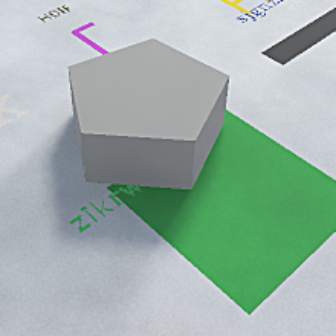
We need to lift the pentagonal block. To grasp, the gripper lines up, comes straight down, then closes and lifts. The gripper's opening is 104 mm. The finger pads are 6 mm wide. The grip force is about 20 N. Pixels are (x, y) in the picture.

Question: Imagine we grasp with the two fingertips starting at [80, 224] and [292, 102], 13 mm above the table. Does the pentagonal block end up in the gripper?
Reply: No.
